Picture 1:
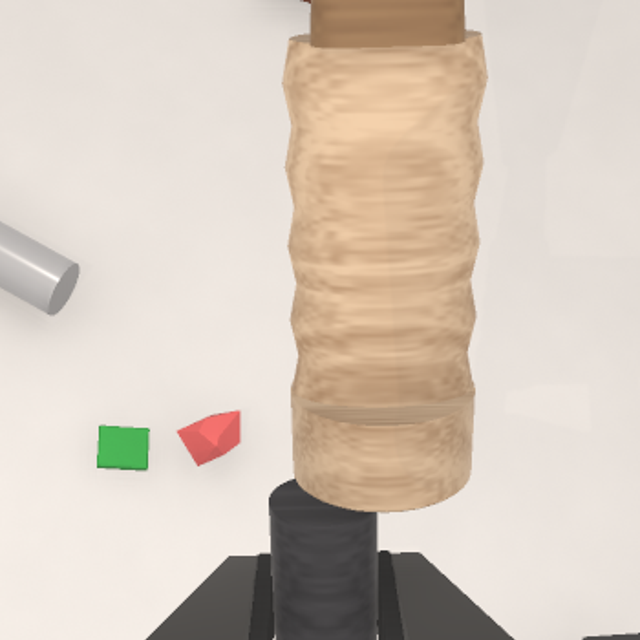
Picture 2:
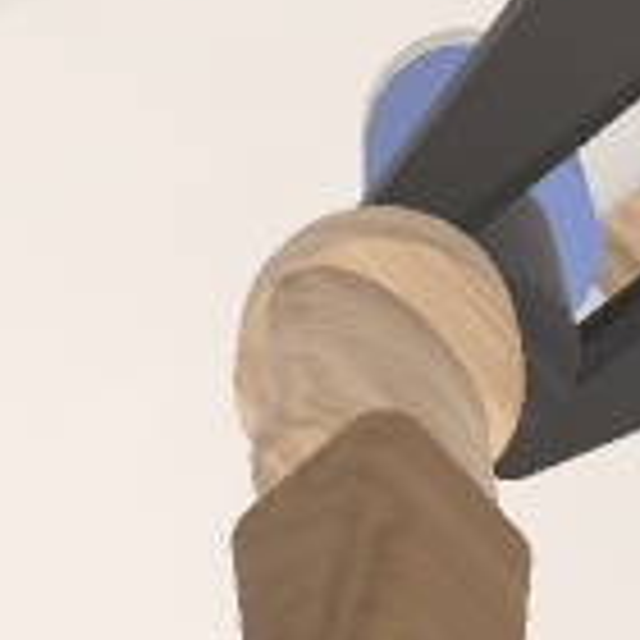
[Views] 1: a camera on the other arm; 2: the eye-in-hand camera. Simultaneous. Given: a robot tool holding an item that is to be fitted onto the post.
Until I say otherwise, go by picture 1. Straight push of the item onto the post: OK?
Not yet. Shift the item 0.0066 m to the left and 0.0058 m toward the viewer. Then guide it straight on.
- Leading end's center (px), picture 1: (381, 470)
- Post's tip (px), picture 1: (323, 499)
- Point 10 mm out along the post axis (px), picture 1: (321, 416)
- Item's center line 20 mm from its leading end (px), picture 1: (383, 302)
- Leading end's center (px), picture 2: (378, 341)
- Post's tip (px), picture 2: (497, 356)
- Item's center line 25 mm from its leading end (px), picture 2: (380, 443)
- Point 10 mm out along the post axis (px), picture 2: (503, 395)
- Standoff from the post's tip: 0.0005 m
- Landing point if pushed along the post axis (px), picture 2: (378, 339)
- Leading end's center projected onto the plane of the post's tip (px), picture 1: (381, 474)
